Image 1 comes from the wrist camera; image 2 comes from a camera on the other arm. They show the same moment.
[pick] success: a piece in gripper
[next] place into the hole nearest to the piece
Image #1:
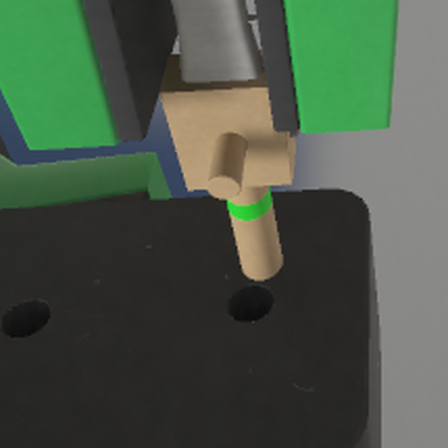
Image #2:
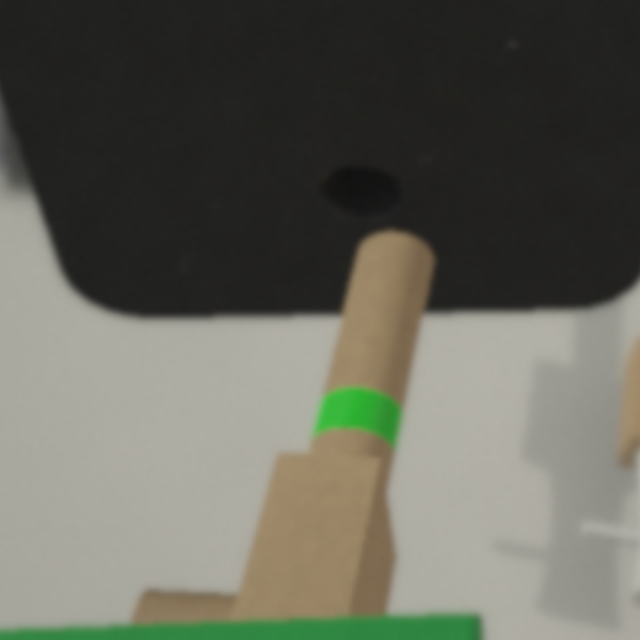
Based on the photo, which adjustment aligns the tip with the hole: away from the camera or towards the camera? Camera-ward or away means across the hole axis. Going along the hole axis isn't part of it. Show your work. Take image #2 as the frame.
Image #2: tip at [396, 254], hole at [360, 194]
Image #1: tip at [262, 264], hole at [250, 302]
Let g be the gap along the axis, d the offset away from image #2's camera, and s the offset to the right in image #2
s ≈ 2.5 mm
In image #2 it looks 3.1 mm out along the axis: 0.79 g + 0.61 d - 0.01 s = 3.1
In image #1 it looks 1.9 mm across the axis (right is positive): 0.92 d + 0.4 s = 1.9
Solving: g = 3.2 mm, d = 1.0 mm
Answer: Towards

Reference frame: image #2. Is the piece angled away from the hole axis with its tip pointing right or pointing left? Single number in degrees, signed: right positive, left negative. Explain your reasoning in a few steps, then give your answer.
Tip at [396, 254]
10 mm back along its center line: [359, 419]
If it were straight, that would be at [376, 419]
The difference has a component of 16.6 px left
At about 19.78 px/mm, that's 16.6 / 19.78 = 0.8 mm
Its back end leans asin(0.8 / 10) = 5° that way, so its tip points right
Answer: 5

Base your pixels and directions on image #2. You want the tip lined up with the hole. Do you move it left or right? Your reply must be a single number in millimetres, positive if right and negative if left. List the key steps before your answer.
Tip at [396, 254], hole at [360, 194]
Gap along the axis ≈ 3.1 mm
Pushed straight in, it lands at [402, 208]
Its miss has a component of 43.7 px right
Scale that way ≈ 17.48 px/mm
Offset = 43.7 / 17.48 = 2.5 mm
Answer: -2.5
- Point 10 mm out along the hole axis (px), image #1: [237, 234]
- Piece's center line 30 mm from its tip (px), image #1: [217, 44]
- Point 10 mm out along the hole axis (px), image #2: [336, 350]
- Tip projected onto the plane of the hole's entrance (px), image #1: [266, 284]

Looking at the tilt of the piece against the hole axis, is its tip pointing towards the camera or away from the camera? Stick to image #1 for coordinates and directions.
Away
